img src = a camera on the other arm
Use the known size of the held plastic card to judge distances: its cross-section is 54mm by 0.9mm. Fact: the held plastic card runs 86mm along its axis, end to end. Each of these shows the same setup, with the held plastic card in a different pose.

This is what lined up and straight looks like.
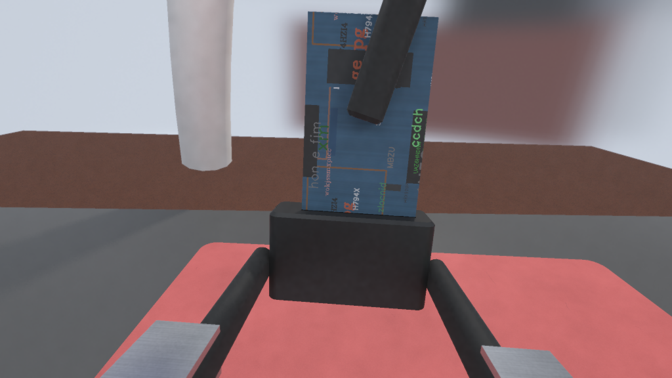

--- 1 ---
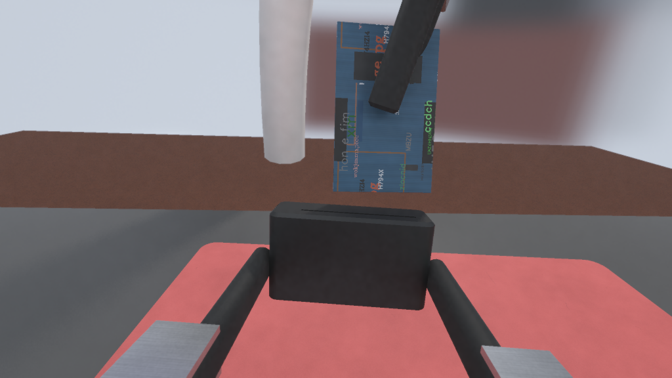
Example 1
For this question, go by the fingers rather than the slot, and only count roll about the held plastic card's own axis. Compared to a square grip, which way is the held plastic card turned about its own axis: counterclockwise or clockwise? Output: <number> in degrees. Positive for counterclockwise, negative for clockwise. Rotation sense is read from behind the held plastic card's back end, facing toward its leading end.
24
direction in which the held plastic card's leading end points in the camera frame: [-0.02, 1.00, 0.09]

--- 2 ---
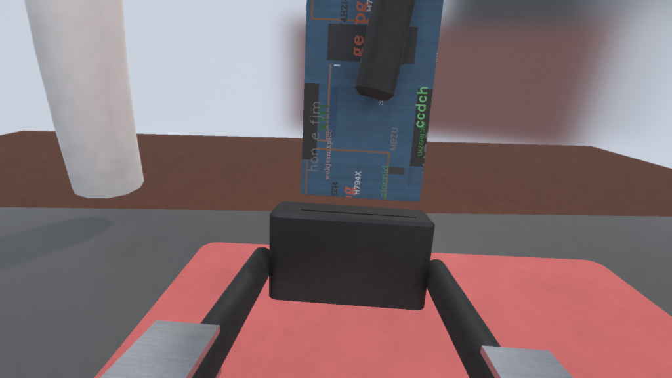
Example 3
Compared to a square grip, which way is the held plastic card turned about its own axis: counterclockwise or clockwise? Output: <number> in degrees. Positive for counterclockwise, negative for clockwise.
-20
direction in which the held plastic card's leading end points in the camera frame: [-0.05, 0.98, 0.21]

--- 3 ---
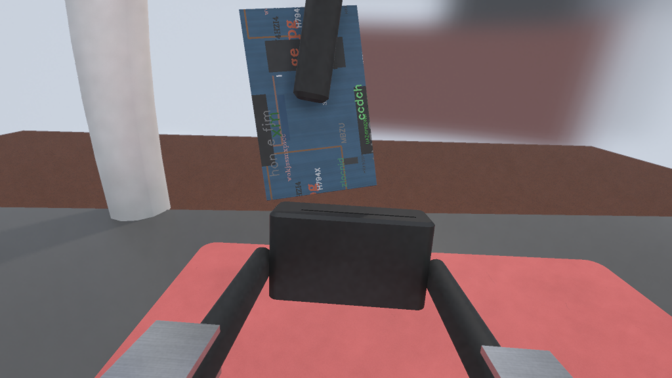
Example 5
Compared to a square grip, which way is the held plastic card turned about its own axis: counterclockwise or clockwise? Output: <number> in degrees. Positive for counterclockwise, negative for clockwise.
0
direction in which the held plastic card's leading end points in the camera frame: [0.12, 0.99, 0.09]

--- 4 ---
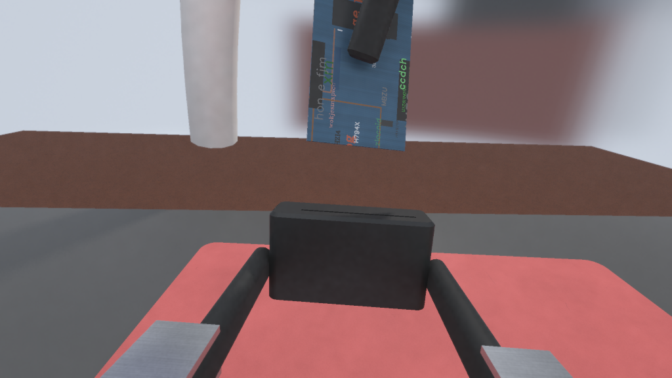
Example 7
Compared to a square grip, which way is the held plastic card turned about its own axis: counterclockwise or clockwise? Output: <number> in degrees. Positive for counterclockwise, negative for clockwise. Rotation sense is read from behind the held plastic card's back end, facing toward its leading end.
20
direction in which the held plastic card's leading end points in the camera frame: [-0.06, 1.00, 0.01]

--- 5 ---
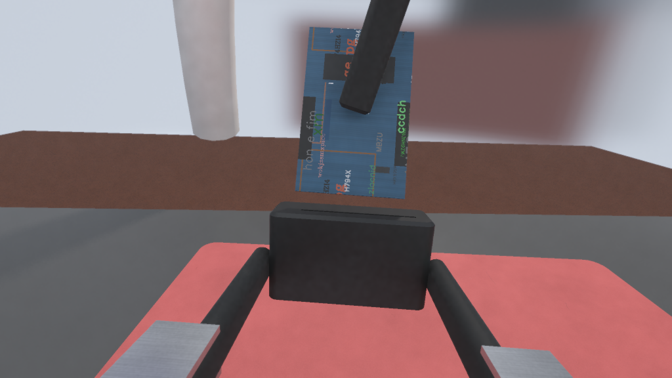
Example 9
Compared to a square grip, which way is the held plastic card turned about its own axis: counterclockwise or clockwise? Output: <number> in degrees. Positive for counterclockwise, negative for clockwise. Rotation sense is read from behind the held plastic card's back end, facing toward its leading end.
0
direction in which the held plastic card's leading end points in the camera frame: [-0.08, 0.99, -0.08]

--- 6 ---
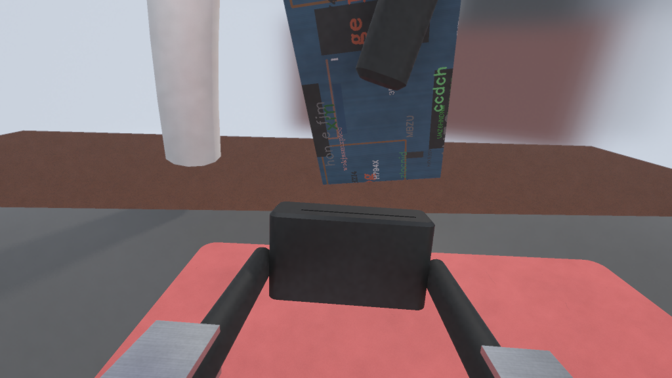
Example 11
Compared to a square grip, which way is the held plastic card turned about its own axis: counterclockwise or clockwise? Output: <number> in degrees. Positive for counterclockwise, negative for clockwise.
-7
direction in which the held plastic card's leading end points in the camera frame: [0.14, 0.76, 0.64]

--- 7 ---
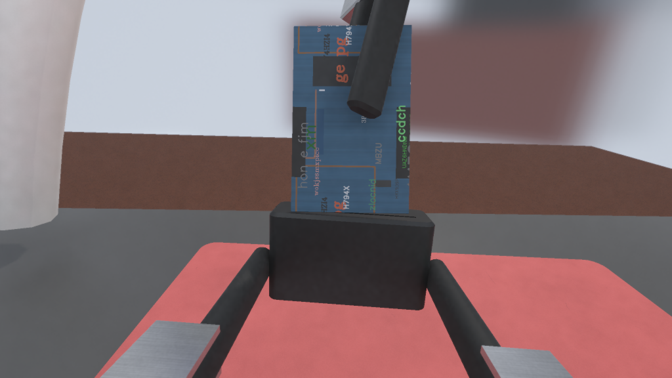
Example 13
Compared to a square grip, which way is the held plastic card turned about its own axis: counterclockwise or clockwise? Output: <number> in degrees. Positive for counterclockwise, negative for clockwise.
-31
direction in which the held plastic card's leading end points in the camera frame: [-0.02, 1.00, 0.00]
